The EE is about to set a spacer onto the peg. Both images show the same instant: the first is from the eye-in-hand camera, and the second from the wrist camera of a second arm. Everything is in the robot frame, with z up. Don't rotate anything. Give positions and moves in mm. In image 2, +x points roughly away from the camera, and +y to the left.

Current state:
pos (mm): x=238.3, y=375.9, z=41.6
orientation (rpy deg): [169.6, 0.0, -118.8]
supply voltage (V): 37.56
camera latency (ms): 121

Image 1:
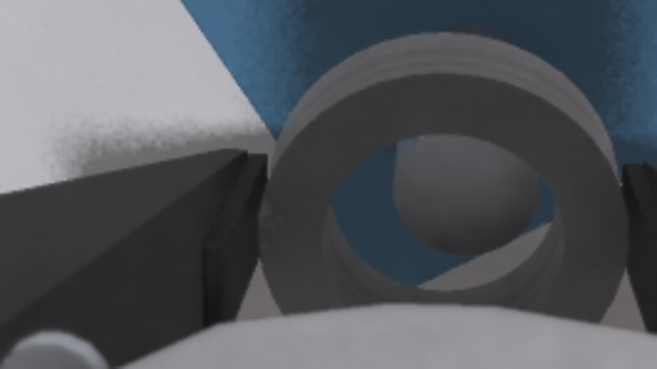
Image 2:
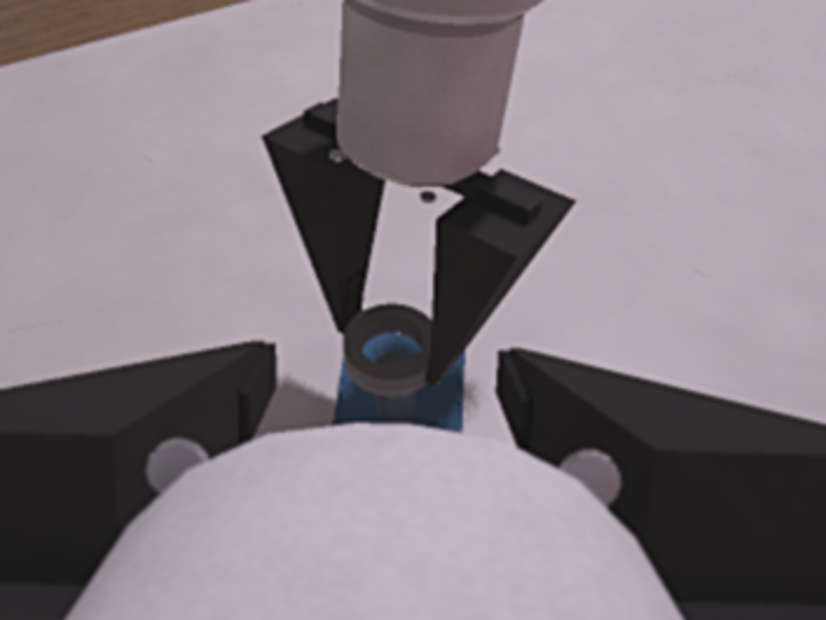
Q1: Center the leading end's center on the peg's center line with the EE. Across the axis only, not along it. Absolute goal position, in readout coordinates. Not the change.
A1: x=235.8, y=374.4, z=41.6
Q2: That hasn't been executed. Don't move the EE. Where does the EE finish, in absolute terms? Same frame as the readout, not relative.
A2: x=238.3, y=375.9, z=41.6
